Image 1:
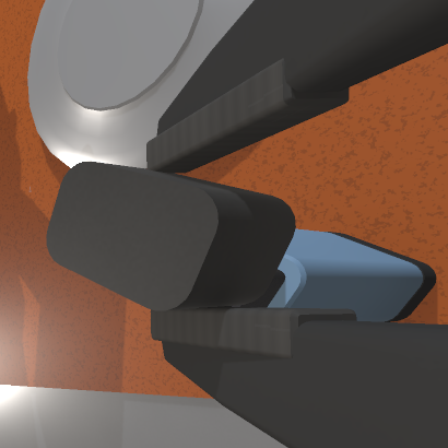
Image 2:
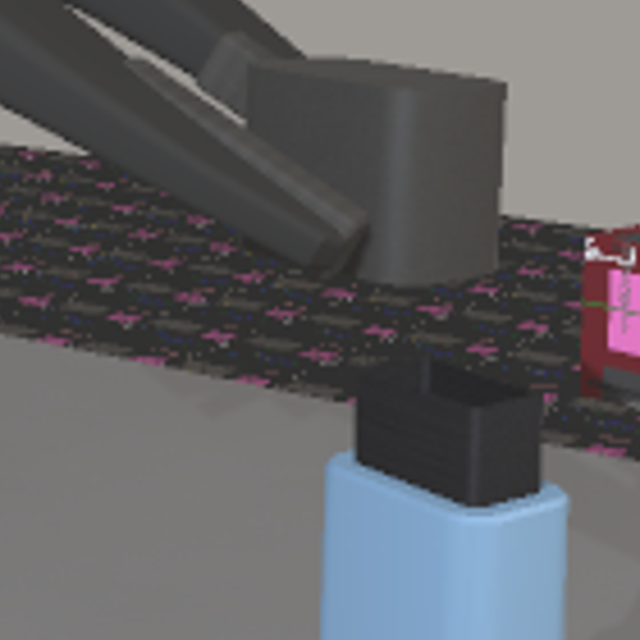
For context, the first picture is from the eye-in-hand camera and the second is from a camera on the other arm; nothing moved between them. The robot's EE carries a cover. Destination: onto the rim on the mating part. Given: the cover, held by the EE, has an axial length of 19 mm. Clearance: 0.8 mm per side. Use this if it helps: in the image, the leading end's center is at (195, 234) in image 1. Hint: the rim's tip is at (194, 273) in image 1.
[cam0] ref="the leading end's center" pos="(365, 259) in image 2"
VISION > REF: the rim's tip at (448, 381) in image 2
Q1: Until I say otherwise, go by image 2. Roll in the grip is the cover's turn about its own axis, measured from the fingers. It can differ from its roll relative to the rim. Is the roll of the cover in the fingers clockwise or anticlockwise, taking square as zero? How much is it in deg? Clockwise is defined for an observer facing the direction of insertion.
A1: Clockwise, 25 degrees

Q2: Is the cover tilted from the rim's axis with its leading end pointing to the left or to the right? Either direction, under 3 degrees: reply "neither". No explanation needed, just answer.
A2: neither

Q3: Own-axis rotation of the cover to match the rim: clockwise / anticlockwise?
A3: Clockwise

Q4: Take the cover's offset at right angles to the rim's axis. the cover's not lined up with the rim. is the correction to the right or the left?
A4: to the right

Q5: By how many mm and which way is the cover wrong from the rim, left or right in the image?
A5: 9.2 mm left

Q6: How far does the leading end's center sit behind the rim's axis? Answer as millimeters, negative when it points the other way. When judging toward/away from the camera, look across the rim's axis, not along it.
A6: -3.5

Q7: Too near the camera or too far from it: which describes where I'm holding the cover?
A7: Too near the camera.
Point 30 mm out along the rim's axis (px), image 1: (88, 272)
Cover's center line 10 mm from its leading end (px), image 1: (157, 232)
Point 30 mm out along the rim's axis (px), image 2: (458, 97)
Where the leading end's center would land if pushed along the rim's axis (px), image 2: (360, 386)
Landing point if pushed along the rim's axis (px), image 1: (238, 237)

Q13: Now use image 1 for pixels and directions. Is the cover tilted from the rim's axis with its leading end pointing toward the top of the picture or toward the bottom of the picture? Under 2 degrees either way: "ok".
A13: ok

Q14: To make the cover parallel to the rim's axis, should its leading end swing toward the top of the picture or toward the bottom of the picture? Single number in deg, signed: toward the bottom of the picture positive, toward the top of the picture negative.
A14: 1
